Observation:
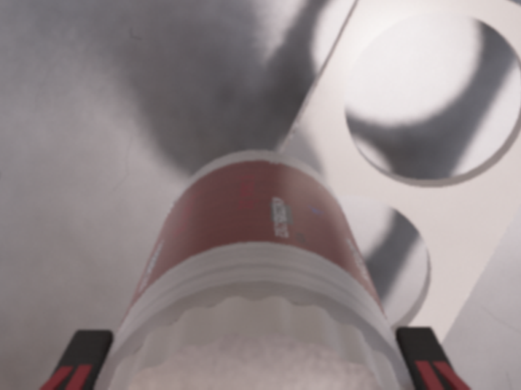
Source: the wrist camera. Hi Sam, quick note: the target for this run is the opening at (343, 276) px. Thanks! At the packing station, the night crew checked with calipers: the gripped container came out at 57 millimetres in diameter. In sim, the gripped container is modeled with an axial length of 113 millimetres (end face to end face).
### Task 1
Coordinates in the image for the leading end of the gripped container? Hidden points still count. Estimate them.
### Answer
[256, 240]
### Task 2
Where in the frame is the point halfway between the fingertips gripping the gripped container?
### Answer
[255, 356]
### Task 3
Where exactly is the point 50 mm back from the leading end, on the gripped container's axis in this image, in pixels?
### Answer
[255, 315]
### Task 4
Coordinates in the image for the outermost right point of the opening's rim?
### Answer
[431, 267]
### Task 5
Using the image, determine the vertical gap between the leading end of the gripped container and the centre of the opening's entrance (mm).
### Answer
21.8 mm
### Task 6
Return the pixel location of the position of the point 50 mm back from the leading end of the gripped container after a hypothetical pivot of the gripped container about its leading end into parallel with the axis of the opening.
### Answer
[253, 353]
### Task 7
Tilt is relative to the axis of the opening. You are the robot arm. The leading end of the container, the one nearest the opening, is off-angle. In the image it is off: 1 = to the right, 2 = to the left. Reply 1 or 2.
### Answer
2
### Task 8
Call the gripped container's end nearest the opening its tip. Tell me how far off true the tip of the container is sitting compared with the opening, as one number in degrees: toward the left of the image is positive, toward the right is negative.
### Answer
1.6°
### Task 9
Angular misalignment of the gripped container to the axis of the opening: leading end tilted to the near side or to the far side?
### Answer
Far side
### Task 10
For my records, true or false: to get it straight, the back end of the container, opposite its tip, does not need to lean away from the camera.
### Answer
False
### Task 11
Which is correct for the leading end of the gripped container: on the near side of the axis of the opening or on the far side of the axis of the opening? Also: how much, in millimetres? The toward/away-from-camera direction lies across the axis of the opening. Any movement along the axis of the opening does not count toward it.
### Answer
Near side, 30.4 mm
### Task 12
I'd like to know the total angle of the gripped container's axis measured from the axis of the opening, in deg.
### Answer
11.1°
